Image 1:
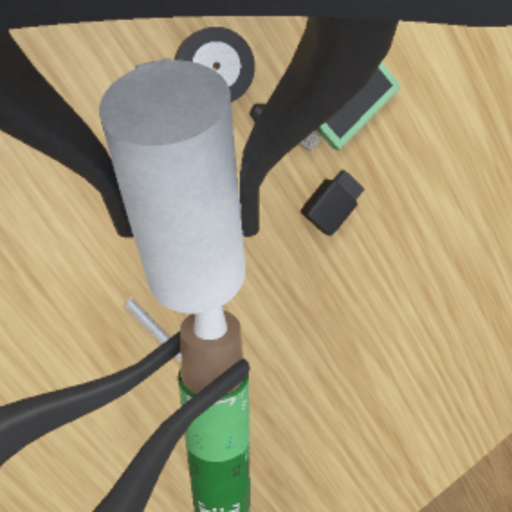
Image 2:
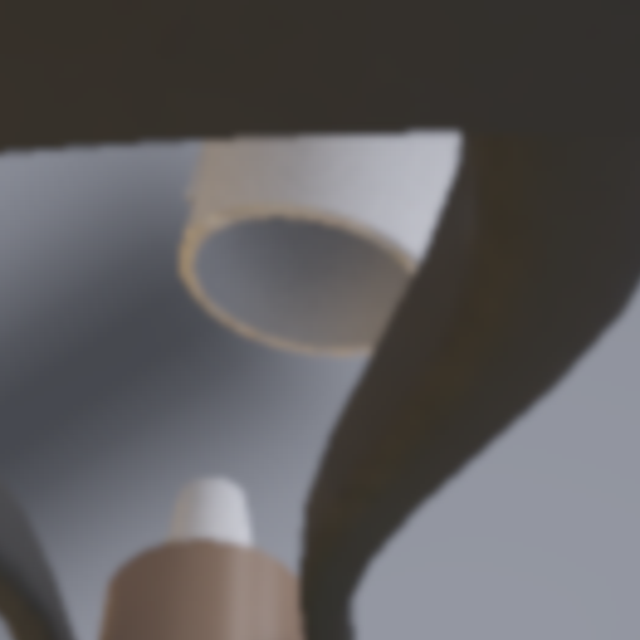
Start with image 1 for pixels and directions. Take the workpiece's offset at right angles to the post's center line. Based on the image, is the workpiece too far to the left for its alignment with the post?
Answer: Yes
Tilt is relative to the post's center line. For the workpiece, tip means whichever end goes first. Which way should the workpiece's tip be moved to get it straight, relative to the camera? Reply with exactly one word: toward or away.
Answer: toward
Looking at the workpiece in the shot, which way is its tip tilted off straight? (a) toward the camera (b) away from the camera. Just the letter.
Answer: b
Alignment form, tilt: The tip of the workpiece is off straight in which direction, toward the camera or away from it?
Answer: The tip is off straight by 17° away from the camera.
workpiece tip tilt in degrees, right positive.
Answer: 4
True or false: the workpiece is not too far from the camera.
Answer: True
